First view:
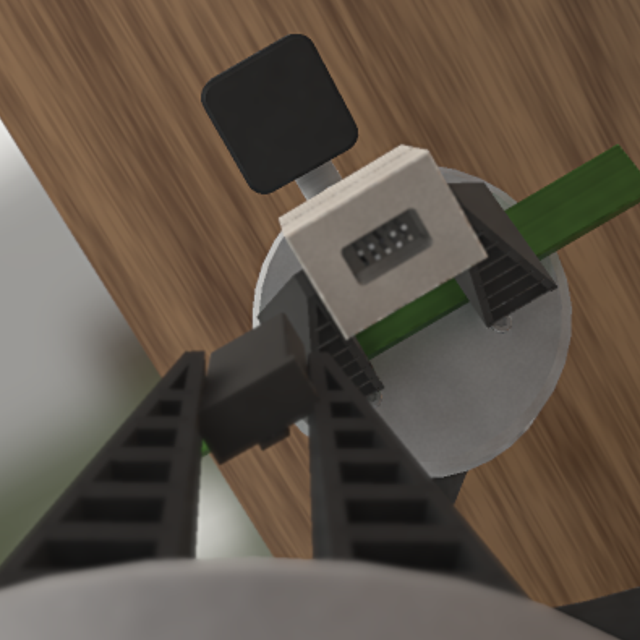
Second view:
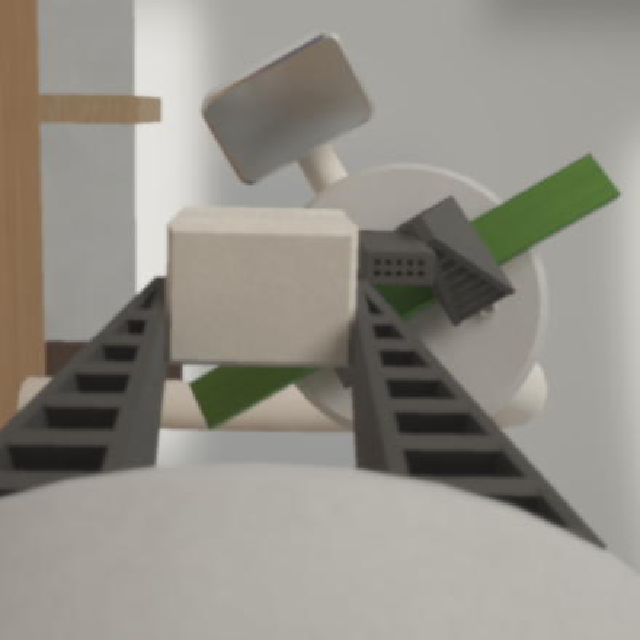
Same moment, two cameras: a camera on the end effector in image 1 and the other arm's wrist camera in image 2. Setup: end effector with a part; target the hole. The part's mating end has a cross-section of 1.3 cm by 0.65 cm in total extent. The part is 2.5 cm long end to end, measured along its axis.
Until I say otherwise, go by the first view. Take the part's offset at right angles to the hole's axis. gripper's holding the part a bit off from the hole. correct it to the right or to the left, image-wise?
to the right
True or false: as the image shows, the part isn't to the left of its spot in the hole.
False
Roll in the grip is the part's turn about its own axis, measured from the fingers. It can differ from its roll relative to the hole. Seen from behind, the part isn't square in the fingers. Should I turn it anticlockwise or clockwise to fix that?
clockwise
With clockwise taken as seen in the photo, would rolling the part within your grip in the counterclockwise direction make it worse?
Yes
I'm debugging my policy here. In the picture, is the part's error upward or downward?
Downward
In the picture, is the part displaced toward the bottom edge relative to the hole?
Yes
